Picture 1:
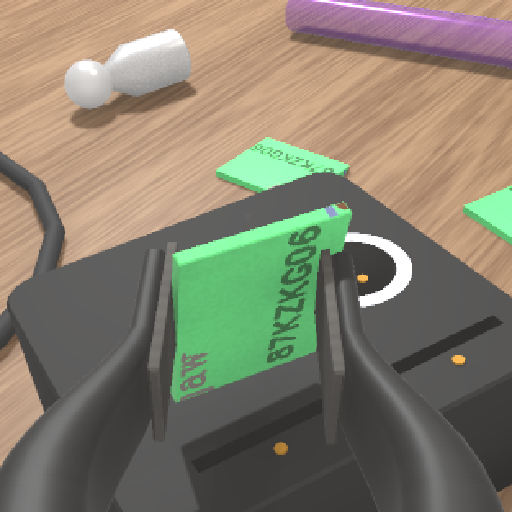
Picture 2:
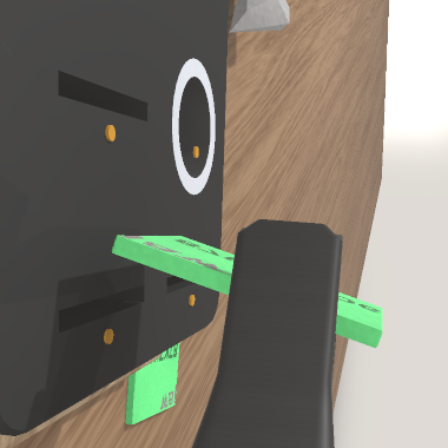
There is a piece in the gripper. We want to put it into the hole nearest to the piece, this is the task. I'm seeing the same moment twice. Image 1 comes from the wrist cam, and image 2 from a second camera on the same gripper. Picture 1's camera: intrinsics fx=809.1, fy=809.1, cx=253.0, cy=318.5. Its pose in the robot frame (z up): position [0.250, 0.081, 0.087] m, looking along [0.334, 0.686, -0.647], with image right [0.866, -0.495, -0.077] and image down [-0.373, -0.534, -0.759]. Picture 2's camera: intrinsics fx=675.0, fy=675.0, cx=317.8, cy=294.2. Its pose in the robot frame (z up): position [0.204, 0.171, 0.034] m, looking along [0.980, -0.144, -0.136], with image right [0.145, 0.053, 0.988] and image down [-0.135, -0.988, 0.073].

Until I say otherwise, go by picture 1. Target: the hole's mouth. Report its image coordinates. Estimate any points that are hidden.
(266, 432)
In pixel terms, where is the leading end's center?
(244, 371)
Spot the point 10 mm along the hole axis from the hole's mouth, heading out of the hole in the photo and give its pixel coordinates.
(262, 385)
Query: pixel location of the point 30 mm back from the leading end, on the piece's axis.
(263, 242)
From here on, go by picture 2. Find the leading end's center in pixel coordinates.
(149, 242)
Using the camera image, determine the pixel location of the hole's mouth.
(107, 305)
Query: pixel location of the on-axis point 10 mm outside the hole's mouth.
(180, 311)
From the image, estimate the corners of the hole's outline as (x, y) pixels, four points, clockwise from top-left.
(58, 310), (144, 284), (144, 302), (59, 333)
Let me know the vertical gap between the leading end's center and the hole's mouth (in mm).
5.0 mm
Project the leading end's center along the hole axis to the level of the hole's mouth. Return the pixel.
(112, 240)
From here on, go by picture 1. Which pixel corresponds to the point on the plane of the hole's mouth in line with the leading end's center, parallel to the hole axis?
(247, 394)
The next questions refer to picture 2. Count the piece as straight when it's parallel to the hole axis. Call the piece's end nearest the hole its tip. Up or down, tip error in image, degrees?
Up 16°
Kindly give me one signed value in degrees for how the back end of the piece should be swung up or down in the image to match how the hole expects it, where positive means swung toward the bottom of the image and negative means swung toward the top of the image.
-16°
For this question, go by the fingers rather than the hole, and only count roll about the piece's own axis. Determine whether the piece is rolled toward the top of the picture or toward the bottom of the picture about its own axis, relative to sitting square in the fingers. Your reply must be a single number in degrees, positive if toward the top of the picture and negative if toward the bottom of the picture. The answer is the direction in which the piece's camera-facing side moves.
-27
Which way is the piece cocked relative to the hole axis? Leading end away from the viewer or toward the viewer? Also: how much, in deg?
Toward, 4°
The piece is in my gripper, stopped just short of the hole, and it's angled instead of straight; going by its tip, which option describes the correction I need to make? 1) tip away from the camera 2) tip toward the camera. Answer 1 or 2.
1
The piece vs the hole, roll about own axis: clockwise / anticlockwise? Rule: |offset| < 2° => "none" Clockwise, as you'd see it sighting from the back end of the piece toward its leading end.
Clockwise
